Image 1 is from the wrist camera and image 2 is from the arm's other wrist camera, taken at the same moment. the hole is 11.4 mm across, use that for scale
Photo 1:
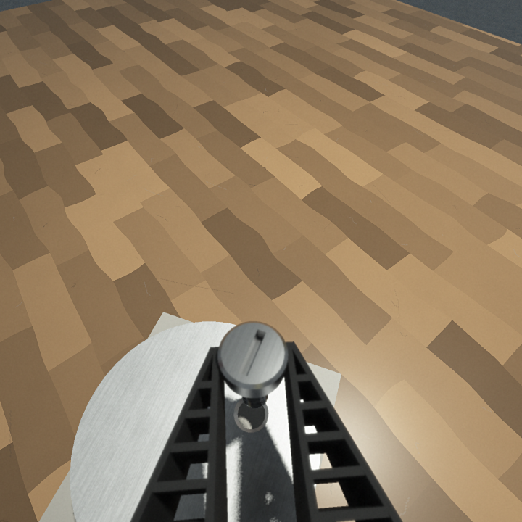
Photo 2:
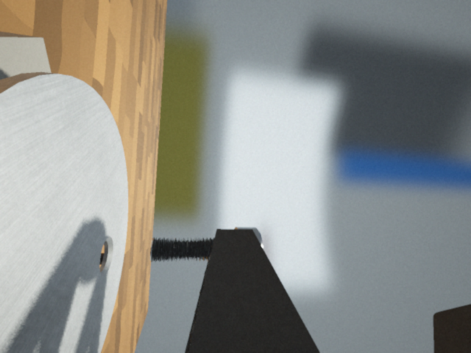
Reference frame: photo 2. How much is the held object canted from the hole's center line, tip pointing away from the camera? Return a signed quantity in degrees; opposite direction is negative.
0
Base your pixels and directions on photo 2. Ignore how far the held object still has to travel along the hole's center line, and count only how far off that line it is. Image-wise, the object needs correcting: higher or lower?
Lower
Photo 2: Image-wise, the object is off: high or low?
High
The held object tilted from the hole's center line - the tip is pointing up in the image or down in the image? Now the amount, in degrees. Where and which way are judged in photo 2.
0°
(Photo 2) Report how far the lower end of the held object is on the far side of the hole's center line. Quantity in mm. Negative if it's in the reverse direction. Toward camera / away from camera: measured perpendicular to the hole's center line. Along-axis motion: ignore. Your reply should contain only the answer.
+2.8
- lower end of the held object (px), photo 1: (255, 395)
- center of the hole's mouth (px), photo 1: (251, 413)
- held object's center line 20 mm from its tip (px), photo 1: (254, 379)
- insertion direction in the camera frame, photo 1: [0.00, 0.58, 0.81]
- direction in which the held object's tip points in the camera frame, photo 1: [0.00, 0.58, 0.81]
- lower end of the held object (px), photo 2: (152, 249)
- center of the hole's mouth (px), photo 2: (107, 255)
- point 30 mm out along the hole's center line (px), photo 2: (188, 255)
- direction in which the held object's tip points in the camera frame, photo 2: [-0.98, -0.05, -0.19]
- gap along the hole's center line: 15.6 mm
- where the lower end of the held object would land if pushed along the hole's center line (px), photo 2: (110, 249)
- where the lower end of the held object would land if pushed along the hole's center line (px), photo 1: (255, 405)
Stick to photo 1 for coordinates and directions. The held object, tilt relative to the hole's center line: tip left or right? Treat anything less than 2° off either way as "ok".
ok
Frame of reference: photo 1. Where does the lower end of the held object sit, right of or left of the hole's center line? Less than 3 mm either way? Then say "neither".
neither
